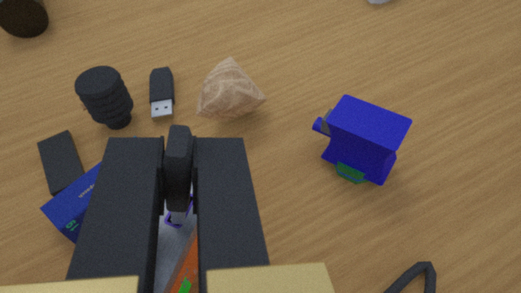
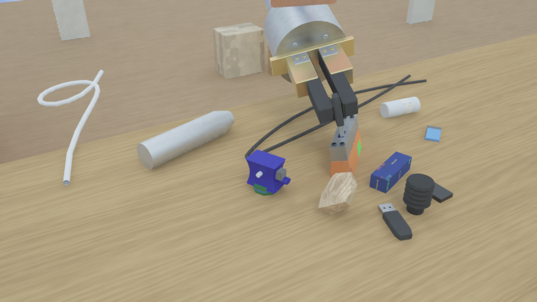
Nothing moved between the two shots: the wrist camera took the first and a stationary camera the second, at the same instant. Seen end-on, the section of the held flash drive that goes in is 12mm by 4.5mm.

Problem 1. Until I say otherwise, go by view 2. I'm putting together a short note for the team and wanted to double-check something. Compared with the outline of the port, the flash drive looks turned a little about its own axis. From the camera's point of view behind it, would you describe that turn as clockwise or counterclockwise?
Counterclockwise
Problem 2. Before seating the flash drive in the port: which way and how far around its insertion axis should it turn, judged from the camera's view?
clockwise 19°
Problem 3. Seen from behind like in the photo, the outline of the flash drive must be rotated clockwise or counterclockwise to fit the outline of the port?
clockwise
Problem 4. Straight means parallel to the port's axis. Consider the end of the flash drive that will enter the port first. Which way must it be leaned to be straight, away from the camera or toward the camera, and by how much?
Toward the camera, 3°
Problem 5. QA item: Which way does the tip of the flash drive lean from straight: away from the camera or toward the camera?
The tip leans 3° away from the camera.
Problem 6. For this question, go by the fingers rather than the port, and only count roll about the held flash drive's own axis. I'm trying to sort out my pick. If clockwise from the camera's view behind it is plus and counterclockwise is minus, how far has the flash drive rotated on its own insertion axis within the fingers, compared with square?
7°
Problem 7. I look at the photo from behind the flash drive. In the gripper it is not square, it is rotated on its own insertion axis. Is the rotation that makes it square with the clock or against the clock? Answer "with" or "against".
against
